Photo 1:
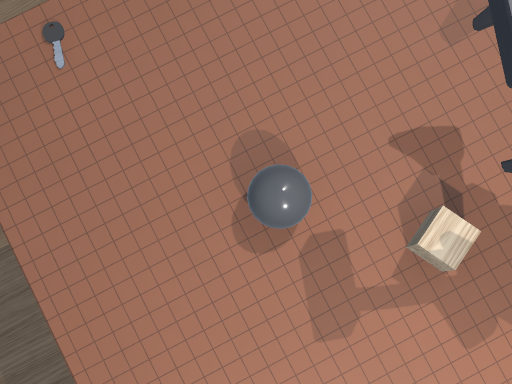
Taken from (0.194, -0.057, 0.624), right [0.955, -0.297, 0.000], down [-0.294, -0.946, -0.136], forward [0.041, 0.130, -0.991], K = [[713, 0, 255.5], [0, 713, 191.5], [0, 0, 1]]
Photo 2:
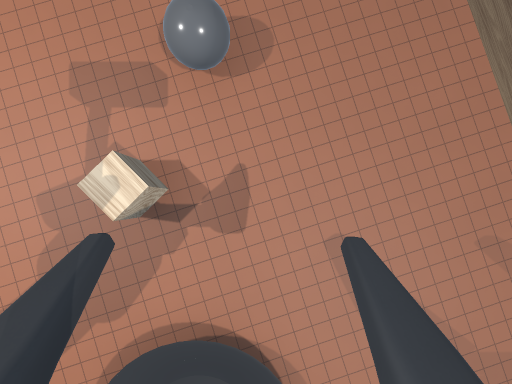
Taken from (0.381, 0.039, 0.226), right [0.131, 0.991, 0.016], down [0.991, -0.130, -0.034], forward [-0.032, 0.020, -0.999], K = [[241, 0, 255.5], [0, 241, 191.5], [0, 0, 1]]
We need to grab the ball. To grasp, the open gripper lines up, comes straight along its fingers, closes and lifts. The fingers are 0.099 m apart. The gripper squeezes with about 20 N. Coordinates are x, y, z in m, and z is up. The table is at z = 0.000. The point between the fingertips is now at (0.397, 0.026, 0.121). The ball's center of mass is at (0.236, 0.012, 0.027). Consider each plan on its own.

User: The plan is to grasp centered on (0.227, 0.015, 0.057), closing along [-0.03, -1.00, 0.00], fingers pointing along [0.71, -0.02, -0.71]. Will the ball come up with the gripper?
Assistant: No

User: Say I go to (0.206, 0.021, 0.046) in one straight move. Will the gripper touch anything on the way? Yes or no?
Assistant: No

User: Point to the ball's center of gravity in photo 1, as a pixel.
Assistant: (279, 196)

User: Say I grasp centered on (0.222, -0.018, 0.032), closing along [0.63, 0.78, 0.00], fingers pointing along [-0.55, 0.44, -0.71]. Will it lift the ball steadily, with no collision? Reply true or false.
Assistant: false

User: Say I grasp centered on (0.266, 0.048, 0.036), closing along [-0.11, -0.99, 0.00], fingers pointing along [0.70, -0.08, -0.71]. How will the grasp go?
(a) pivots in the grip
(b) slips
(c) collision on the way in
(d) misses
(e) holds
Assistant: c

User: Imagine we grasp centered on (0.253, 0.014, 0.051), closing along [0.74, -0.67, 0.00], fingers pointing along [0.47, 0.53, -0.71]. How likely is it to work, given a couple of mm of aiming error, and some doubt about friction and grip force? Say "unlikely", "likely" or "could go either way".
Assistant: unlikely

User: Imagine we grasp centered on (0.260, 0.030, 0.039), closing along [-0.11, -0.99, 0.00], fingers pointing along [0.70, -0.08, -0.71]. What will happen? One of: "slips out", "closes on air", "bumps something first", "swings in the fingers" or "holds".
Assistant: slips out

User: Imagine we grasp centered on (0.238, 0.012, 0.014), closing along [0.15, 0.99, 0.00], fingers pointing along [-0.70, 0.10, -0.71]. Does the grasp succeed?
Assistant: Yes

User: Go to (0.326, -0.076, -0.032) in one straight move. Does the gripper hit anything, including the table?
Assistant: Yes.

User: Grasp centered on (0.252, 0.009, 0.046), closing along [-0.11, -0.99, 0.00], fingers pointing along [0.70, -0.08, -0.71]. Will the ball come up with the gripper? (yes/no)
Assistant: no

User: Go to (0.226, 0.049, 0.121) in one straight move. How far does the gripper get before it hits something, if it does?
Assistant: All the way

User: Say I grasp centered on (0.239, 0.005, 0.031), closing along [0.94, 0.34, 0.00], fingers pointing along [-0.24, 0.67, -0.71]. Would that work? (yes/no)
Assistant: yes
